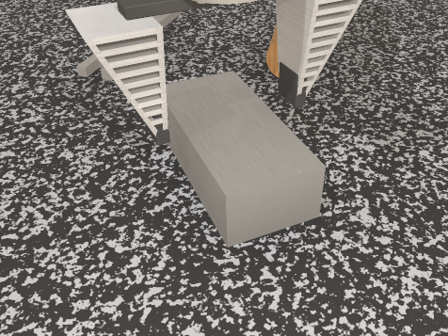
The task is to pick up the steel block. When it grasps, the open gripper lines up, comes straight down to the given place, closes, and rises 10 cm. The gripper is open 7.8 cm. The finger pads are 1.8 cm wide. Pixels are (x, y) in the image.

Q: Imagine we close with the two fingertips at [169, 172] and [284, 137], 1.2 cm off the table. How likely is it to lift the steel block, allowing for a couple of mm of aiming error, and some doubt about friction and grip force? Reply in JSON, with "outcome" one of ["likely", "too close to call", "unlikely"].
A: {"outcome": "too close to call"}
